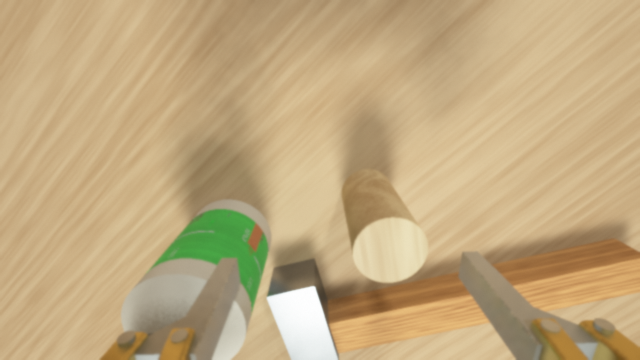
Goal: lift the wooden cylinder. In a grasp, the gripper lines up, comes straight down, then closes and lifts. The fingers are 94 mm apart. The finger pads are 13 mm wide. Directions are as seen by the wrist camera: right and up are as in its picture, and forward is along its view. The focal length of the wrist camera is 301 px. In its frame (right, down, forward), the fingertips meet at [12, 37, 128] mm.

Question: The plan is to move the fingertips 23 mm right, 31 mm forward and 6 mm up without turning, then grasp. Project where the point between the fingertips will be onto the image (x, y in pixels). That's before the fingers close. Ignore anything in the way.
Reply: [387, 240]

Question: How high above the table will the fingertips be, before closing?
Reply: 47 mm

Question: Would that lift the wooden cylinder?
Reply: Yes
